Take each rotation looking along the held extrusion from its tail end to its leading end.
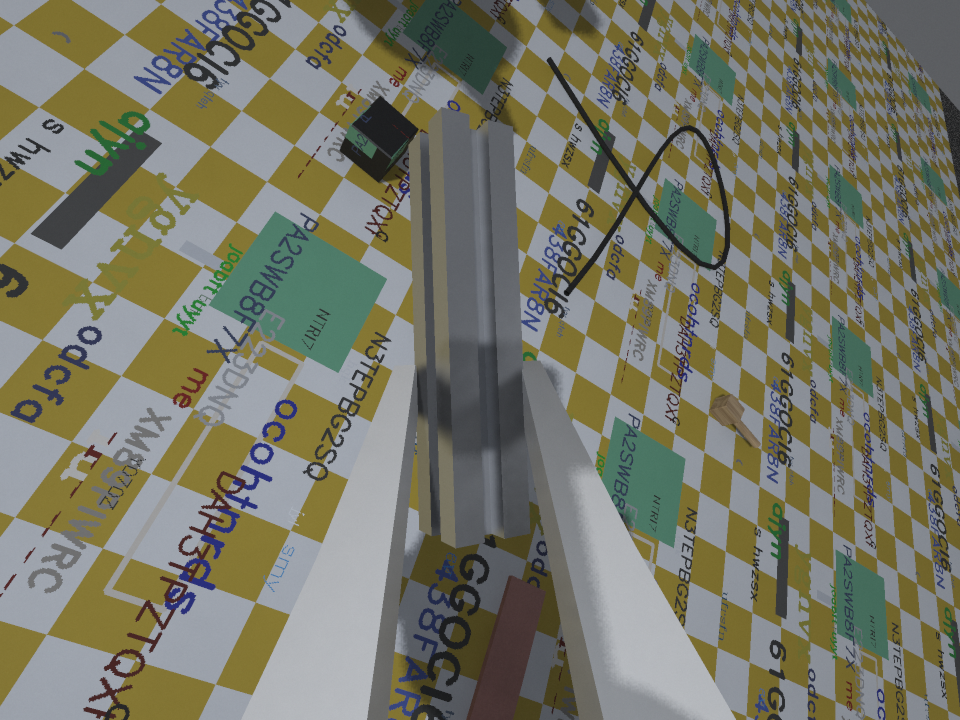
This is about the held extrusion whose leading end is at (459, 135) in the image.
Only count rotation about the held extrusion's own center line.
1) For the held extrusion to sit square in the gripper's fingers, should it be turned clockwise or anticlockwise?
Anticlockwise
